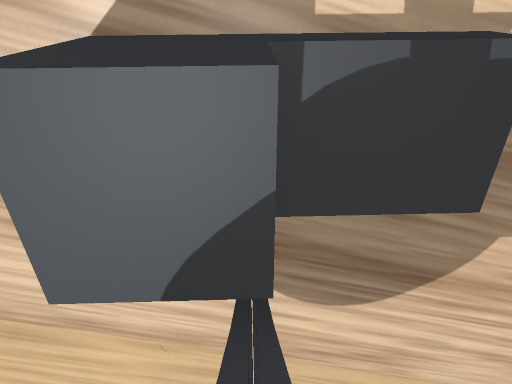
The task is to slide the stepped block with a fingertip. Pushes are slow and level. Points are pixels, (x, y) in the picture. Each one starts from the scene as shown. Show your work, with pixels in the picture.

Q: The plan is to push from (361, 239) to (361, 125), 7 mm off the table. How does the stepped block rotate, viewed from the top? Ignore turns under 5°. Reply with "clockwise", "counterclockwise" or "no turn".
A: Center of mass: (248, 141)
Looking along the push, its line passes 28 mm right of the center of mass.
Pushing on the right turns it counterclockwise.
Answer: counterclockwise

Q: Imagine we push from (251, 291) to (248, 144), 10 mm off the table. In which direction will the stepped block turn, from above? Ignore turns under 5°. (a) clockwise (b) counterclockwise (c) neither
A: Center of mass: (248, 141)
The line of the push goes through the center of mass.
That leaves almost no lever to turn it.
Answer: c

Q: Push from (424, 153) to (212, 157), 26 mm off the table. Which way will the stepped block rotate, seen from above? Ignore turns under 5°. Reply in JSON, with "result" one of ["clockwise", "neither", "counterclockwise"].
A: Center of mass: (248, 141)
The line of the push goes through the center of mass.
That leaves almost no lever to turn it.
Answer: {"result": "neither"}

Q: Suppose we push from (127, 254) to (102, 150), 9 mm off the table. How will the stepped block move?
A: Center of mass: (248, 141)
Looking along the push, its line passes 37 mm left of the center of mass.
Pushing on the left turns it clockwise.
Answer: It slides, and turns clockwise by about 15° (seen from above).
